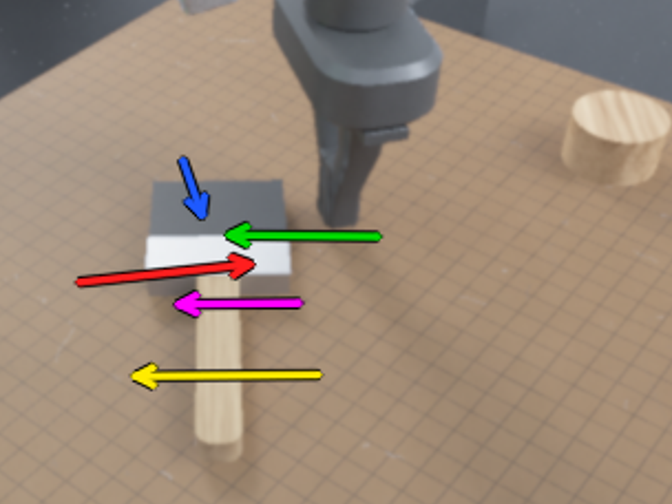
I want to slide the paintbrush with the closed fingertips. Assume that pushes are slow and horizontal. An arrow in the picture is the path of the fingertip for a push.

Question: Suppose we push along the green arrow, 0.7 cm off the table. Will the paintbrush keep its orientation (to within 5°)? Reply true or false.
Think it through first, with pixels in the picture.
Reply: The push goes from [377, 236] to [229, 235].
In the picture, it goes mostly left.
The center of mass is at [218, 273].
The push's line passes above the center of mass.
Pushing left, above the center of mass, turns it counterclockwise.
Answer: false
